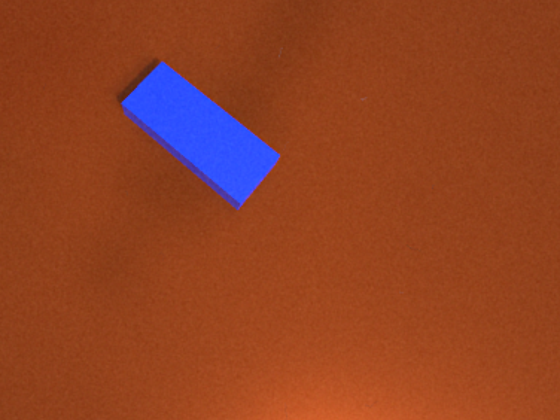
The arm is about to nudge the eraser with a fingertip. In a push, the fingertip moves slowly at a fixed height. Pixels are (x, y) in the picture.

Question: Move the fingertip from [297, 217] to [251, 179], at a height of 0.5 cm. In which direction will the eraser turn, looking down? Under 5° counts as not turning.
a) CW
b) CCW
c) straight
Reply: c
